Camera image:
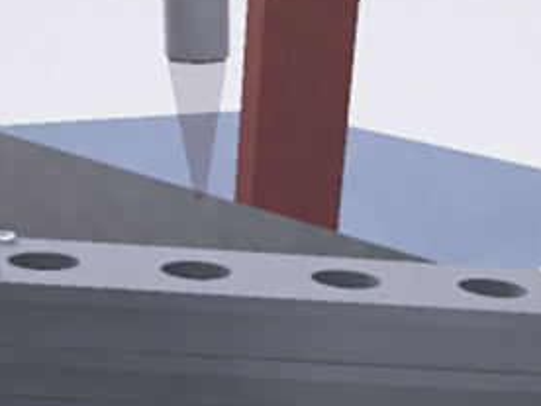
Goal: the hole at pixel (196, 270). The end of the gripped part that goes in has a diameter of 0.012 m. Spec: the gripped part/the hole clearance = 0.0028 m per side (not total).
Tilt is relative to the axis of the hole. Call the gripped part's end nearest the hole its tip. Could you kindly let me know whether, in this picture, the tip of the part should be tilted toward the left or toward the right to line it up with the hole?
The tip should be tilted toward the left.
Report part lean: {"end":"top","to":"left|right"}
{"end":"top","to":"left"}
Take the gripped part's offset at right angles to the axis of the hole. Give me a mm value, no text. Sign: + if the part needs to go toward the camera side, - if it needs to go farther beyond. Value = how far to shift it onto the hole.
-35
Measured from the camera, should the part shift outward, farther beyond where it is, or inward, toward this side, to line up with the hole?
Outward
